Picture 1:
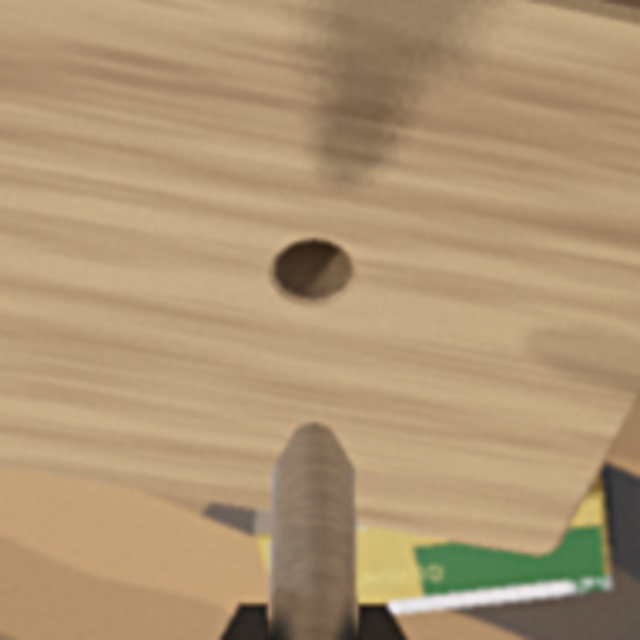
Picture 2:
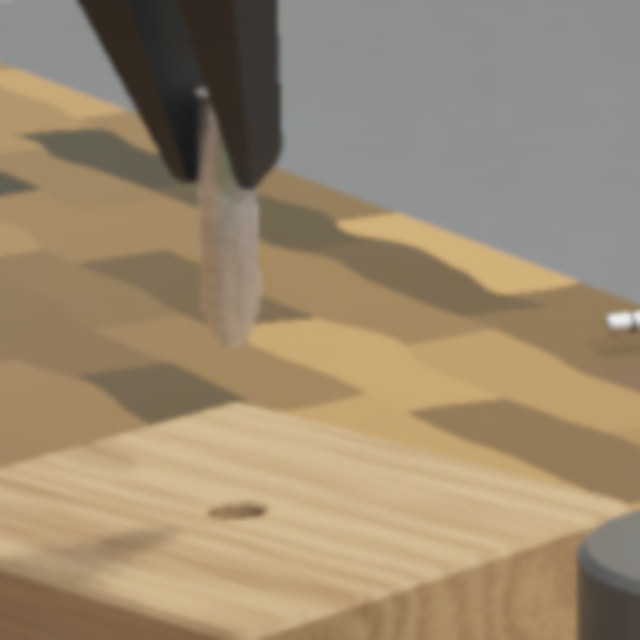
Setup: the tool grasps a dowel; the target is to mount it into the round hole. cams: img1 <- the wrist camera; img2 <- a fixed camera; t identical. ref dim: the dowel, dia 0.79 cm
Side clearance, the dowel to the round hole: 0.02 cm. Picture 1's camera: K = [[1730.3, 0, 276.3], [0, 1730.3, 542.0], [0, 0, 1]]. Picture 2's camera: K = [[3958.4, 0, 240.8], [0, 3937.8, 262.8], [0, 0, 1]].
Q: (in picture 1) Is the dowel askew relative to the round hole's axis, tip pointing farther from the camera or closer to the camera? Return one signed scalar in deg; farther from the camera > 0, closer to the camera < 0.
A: 0

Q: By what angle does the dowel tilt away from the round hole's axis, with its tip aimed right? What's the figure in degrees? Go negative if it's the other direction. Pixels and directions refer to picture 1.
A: 0
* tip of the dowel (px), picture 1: [313, 438]
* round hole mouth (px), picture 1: [313, 273]
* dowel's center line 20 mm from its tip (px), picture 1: [313, 600]
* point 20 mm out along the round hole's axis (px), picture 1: [313, 408]
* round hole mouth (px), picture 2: [235, 509]
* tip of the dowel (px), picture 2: [231, 342]
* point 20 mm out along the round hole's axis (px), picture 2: [231, 370]
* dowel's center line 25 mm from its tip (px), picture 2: [226, 163]
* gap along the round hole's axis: 24 mm
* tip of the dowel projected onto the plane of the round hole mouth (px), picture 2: [236, 509]
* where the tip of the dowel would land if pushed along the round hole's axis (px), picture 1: [313, 274]
